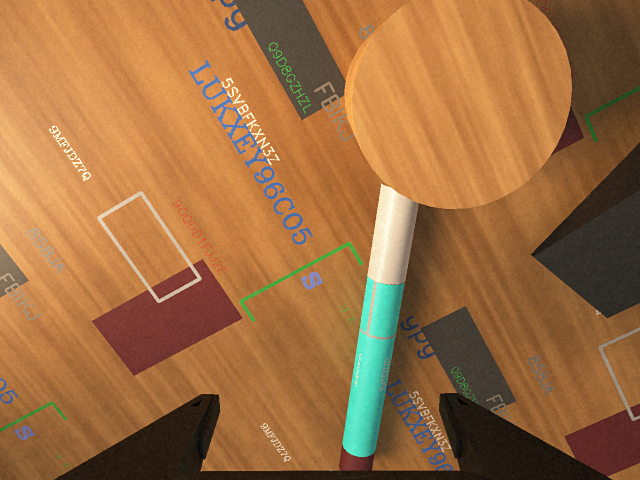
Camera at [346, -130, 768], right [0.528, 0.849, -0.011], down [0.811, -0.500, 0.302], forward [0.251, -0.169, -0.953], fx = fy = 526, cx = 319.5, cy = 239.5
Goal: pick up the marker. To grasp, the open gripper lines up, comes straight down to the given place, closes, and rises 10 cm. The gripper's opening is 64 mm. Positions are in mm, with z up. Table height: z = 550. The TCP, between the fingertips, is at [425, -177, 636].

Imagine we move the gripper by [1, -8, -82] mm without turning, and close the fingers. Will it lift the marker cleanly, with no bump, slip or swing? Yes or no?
No

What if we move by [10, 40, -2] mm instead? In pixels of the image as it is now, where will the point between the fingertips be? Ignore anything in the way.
[466, 360]

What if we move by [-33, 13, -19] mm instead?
[309, 264]
